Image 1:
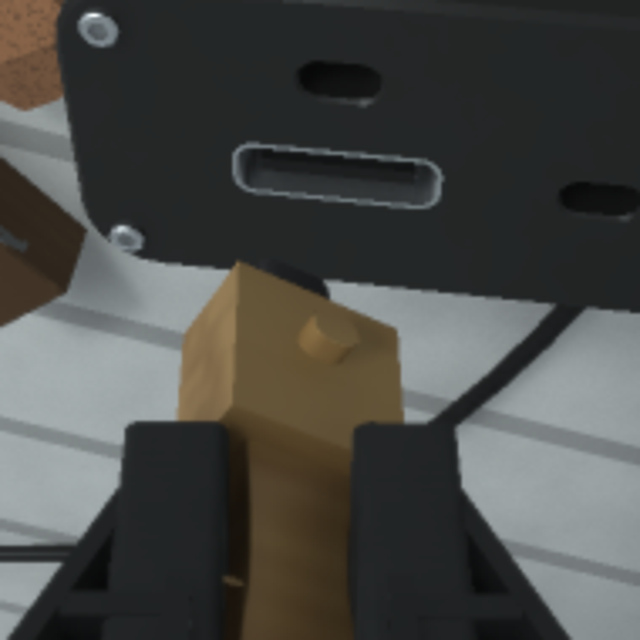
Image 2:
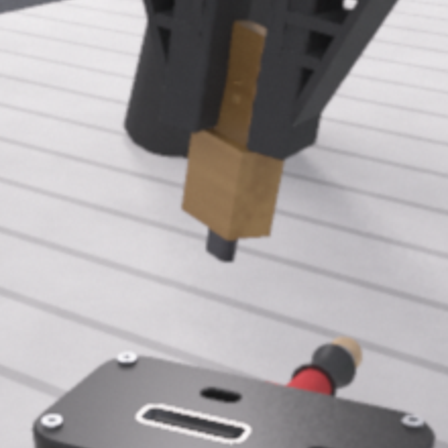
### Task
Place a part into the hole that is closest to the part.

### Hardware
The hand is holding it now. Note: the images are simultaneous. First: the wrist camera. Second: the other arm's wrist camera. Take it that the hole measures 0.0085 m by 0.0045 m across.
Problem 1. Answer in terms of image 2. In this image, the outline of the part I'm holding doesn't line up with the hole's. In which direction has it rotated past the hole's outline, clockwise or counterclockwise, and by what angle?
Clockwise, 30°.
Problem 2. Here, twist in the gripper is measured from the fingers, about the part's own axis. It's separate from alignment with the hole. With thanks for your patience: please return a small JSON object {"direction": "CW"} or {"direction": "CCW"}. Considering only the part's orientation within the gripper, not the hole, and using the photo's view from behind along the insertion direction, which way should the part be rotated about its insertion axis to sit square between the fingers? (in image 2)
{"direction": "CCW"}
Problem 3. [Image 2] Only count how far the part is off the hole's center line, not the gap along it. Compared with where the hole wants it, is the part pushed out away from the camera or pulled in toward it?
Pushed out
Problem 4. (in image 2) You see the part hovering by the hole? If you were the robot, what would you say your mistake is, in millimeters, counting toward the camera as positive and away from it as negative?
-1.7 mm
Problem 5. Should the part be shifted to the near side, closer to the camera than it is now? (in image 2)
Yes
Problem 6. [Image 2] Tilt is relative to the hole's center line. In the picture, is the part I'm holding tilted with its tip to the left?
Yes
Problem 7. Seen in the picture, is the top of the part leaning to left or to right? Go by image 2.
right
